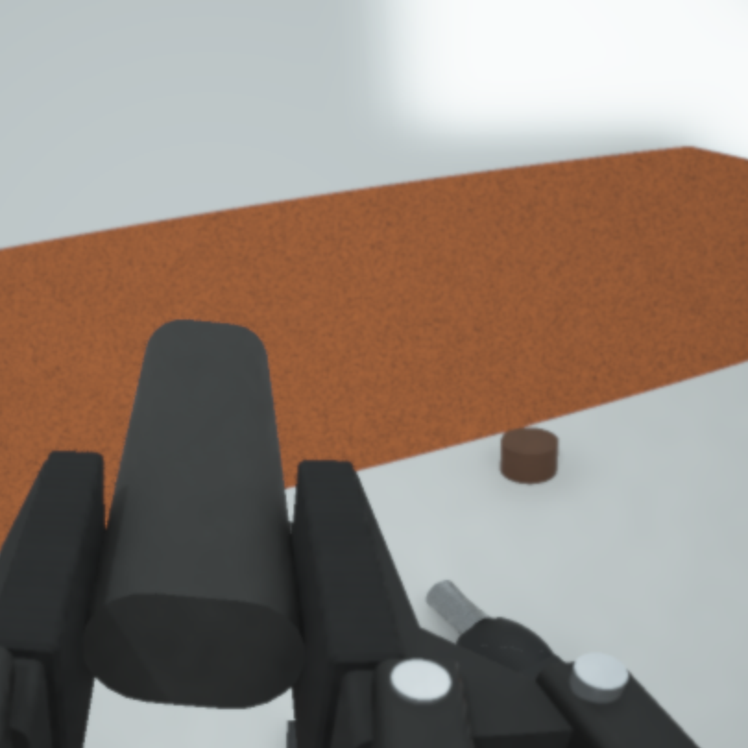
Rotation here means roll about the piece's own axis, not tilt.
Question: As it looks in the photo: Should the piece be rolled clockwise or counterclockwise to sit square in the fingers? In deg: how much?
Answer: 4° counterclockwise
